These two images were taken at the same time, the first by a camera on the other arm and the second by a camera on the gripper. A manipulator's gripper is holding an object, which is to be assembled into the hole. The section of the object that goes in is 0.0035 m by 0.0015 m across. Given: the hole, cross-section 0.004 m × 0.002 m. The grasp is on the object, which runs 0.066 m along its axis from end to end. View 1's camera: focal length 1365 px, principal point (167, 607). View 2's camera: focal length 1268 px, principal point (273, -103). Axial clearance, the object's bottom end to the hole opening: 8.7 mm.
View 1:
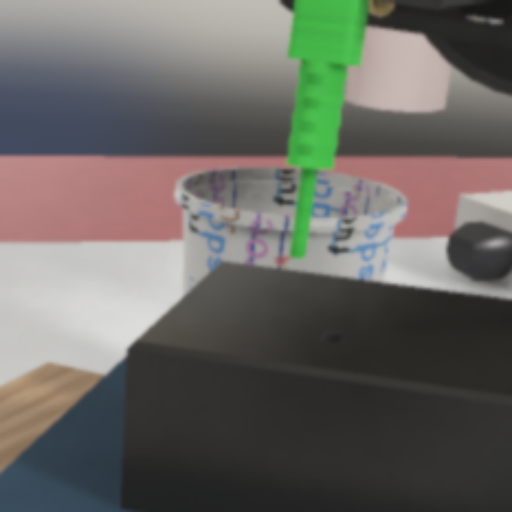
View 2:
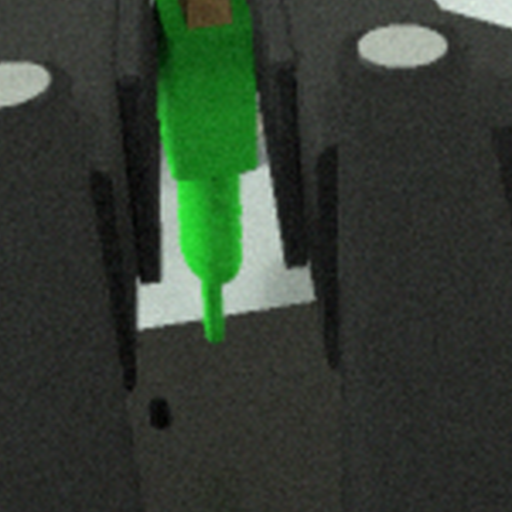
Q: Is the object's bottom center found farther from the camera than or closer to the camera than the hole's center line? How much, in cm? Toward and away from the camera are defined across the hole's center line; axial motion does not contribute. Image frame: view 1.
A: farther, 0.13 cm

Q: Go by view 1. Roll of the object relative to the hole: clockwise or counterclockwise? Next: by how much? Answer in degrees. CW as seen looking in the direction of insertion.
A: Hard to tell from this view: somewhere between 14.0° clockwise and 15.0° counterclockwise. A closer look or another angle would help.

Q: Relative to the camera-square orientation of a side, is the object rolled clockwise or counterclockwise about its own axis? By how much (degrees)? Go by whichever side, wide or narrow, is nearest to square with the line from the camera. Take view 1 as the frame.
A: Unclear from this view: somewhere between 28.0° clockwise and 6.0° counterclockwise. A closer look or another angle would help.

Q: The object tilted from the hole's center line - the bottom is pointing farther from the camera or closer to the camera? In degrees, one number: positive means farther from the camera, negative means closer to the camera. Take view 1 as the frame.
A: -7.3

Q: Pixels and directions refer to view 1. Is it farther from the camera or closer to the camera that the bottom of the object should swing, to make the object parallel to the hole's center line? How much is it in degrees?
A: farther, 7.3°

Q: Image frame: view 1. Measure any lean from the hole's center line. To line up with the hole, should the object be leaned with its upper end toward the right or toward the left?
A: Its upper end should be leaned toward the left.

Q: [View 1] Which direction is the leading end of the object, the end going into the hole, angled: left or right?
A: left

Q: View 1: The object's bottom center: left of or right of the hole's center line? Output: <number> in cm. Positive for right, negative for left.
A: -0.50

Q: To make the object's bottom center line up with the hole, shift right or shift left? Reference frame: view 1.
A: right
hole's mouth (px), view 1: (332, 336)
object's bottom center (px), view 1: (297, 256)
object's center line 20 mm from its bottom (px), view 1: (323, 72)
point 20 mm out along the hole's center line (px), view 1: (351, 161)
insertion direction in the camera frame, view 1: [-0.05, 0.87, 0.48]
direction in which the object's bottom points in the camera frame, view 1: [-0.11, 0.92, 0.37]
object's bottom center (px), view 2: (213, 328)
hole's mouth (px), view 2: (160, 412)
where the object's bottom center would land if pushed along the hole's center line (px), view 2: (216, 406)
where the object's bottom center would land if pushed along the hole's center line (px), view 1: (290, 329)

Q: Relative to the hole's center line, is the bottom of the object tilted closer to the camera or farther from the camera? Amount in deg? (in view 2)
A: farther, 7.6°

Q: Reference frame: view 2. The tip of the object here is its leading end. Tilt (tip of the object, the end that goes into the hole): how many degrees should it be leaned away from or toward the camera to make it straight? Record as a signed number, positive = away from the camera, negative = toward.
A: -7.6°

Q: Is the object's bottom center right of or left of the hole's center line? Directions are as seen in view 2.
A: right

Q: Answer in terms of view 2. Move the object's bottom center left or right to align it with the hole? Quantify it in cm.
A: left, 0.51 cm
